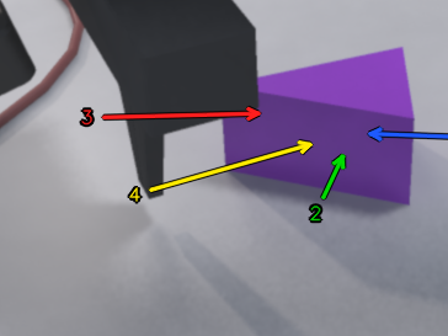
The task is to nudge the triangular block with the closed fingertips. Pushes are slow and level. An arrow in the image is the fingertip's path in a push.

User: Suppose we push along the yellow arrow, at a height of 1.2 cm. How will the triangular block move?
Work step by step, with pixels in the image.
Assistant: The push goes from (151, 189) to (310, 144).
In the image, it goes mostly right.
The center of mass is at (345, 126). Projected to the push's height, it's at (344, 146).
The push's line passes above the center of mass.
Pushing right, above the center of mass, turns it clockwise.
Answer: It slides, and turns clockwise by about 20° (seen from above).
